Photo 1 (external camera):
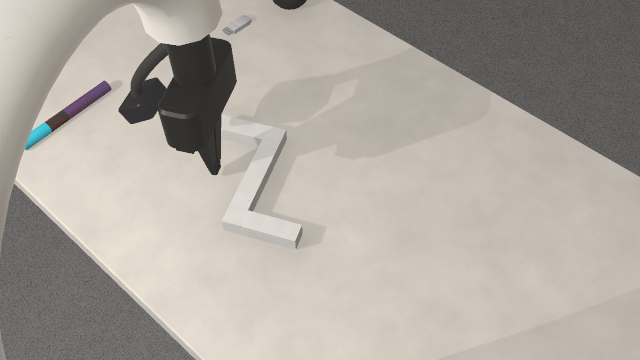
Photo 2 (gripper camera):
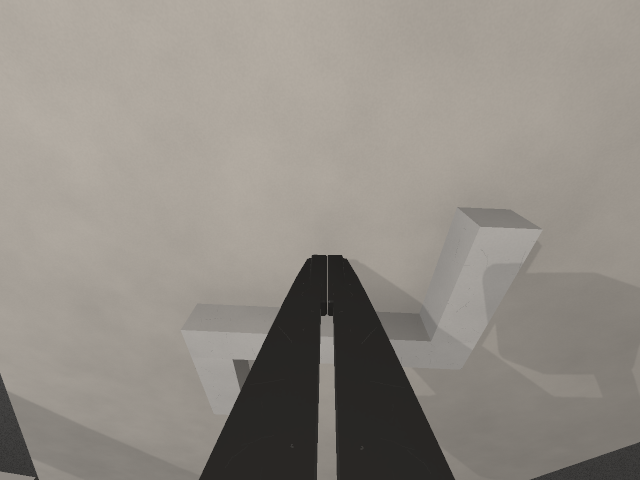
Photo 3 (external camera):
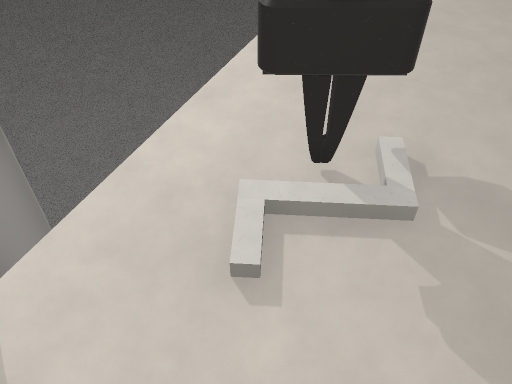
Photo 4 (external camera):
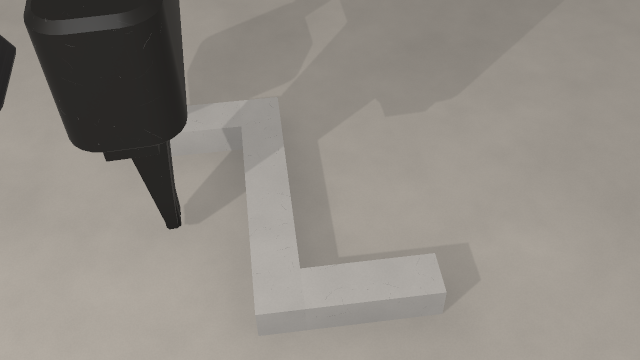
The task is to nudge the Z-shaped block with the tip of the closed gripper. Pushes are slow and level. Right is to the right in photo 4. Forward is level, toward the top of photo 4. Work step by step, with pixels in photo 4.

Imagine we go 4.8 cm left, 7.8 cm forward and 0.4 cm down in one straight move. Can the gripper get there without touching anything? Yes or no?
Path of the gripper's tip: (173, 217) to (117, 127)
Height above the table: 0.8 cm to 0.4 cm
After 4.9 cm, a finger hits the Z-shaped block at (142, 136).
Answer: No
